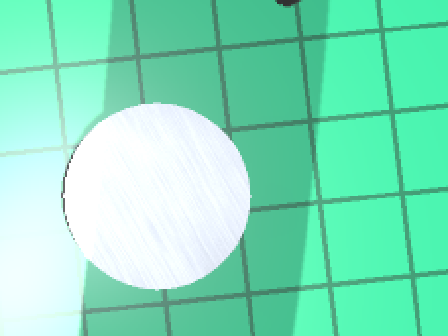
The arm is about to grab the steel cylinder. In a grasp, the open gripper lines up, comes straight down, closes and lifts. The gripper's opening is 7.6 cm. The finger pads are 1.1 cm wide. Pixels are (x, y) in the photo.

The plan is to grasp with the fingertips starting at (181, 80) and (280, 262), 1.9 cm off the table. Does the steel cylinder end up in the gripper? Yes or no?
No
